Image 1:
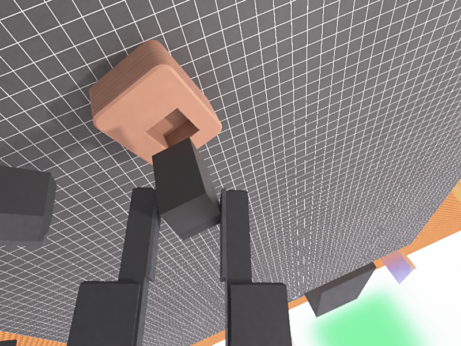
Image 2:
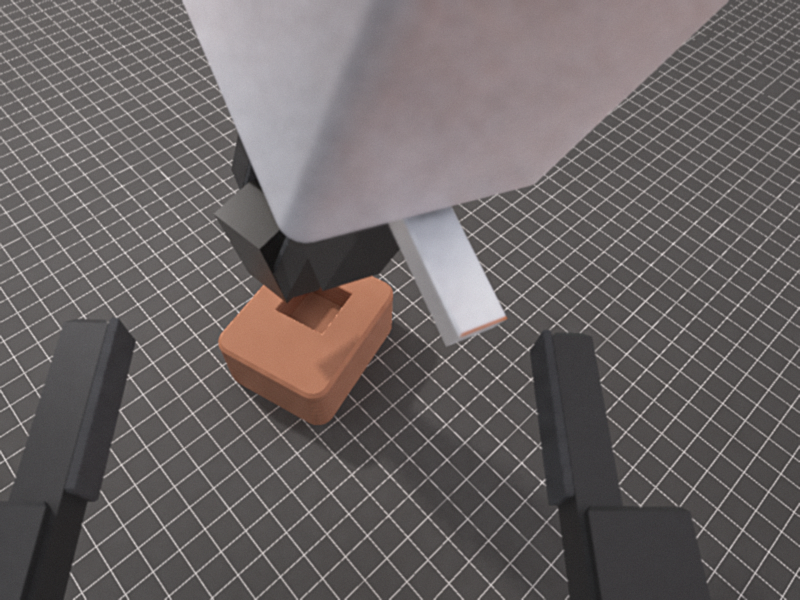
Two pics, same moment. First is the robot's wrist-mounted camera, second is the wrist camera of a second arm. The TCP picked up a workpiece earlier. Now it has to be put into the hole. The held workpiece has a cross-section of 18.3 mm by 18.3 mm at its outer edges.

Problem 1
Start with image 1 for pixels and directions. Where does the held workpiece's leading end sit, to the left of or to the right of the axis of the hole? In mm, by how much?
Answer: Left, 1.8 mm
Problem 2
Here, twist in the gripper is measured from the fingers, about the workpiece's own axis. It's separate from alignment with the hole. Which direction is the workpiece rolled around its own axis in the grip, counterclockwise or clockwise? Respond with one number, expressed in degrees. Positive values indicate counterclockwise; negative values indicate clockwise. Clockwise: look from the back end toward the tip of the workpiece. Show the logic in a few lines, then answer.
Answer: Across its tip, its midline runs from (162, 169) to (198, 151)
Square in the fingers, that would run from (159, 162) to (200, 158)
So it's rolled about 26° counterclockwise
=> 26
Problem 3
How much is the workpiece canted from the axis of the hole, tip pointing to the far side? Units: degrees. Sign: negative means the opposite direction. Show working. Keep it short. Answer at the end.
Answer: Tip at (180, 160)
30 mm back along its center line: (191, 209)
If it were straight, that would be at (200, 214)
The difference has a component of 6.6 px to the near side
At about 1.4 px/mm, that's 6.6 / 1.4 = 4.7 mm
Its back end leans asin(4.7 / 30) = 9° that way, so its tip points to the far side
=> 9
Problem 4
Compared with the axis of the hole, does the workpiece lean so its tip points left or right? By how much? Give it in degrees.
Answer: Right, 4°
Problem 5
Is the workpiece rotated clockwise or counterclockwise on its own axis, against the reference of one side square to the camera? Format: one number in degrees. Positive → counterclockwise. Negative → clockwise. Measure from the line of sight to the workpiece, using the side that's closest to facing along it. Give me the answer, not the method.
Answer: 17
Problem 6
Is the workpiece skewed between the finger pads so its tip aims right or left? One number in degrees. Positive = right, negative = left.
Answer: -13
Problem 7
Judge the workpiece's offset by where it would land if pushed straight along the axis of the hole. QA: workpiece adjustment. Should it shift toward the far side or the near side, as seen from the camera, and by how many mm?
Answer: Far side, 9.1 mm
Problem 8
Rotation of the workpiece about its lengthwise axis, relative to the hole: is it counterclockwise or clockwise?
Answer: Clockwise
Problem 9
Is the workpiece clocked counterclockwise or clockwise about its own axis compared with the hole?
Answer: Clockwise
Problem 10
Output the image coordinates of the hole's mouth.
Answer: (173, 131)
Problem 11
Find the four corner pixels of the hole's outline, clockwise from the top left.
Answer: (145, 132), (177, 108), (199, 130), (170, 152)
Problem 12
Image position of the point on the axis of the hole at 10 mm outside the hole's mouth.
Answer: (178, 144)
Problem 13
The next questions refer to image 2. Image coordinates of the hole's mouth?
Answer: (314, 301)
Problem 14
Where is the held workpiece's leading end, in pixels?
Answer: (286, 268)
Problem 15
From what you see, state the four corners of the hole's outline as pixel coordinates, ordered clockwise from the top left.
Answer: (307, 271), (352, 293), (322, 333), (275, 309)
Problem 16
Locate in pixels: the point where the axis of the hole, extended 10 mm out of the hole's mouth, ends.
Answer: (312, 286)
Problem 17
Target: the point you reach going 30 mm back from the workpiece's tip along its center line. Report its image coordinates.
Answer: (264, 218)
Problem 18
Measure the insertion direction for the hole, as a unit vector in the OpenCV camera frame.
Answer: [-0.04, 0.57, 0.82]
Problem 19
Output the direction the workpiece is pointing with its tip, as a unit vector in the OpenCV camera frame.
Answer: [0.04, 0.43, 0.90]
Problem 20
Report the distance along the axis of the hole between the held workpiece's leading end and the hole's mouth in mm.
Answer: 29.4 mm
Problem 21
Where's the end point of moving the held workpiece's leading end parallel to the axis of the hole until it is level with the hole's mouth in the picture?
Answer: (296, 316)
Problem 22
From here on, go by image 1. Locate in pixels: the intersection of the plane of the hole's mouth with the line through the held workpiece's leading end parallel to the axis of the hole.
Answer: (165, 120)
